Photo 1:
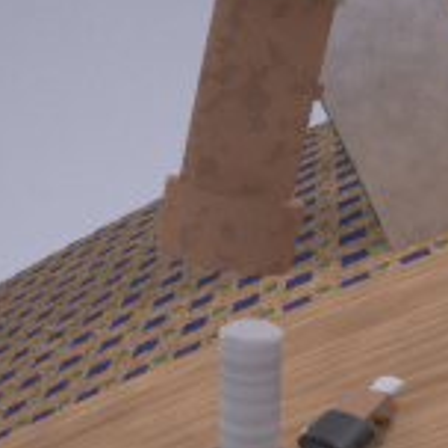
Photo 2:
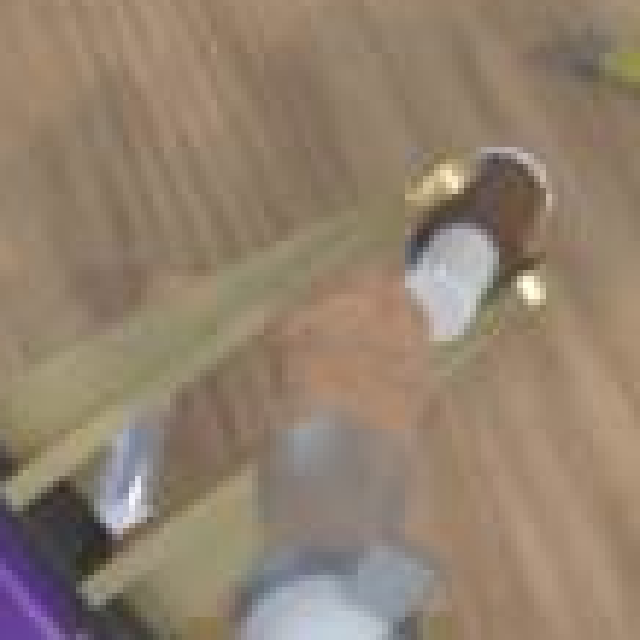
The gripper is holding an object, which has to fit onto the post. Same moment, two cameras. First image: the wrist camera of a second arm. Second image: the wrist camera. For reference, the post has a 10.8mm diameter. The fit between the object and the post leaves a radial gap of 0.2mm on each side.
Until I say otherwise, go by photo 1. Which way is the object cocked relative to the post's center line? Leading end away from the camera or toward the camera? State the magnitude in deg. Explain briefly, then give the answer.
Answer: If it were straight, the object would be seen about 73° from end-on
It's seen about 79° from end-on
Its rear end leans 79 - 73 = 6° away from the camera, so its leading end points toward the camera
So: Toward, 6°
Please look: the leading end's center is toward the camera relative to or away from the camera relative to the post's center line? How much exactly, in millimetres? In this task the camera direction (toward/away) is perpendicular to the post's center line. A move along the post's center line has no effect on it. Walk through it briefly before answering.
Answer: Photo 1: leading end at [222, 256], post at [251, 329]
Photo 2: leading end at [353, 338], post at [432, 308]
Let g be the gap along the axis, d the offset away from photo 1's camera, and s the offset to the right in photo 1
s ≈ -4.7 mm
In photo 1 it looks 11.1 mm out along the axis: 0.93 g + 0.37 d + 0.01 s = 11.1
In photo 2 it looks 9.0 mm out along the axis: 0.36 g - 0.86 d + 0.37 s = 9.0
Solving: g = 14.5 mm, d = -6.4 mm
So: Toward, 6.4 mm
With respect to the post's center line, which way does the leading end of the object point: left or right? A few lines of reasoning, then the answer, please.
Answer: Leading end at [222, 256]
30 mm back along its center line: [262, 65]
If it were straight, that would be at [224, 62]
The difference has a component of 38.5 px right
At about 6.93 px/mm, that's 38.5 / 6.93 = 5.6 mm
Its rear end leans asin(5.6 / 30) = 11° that way, so its leading end points left
So: Left
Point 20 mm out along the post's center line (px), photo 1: [253, 213]
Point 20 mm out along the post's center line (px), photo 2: [404, 354]
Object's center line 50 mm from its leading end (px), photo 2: [336, 527]
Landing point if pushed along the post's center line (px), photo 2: [376, 305]
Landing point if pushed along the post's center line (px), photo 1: [222, 343]
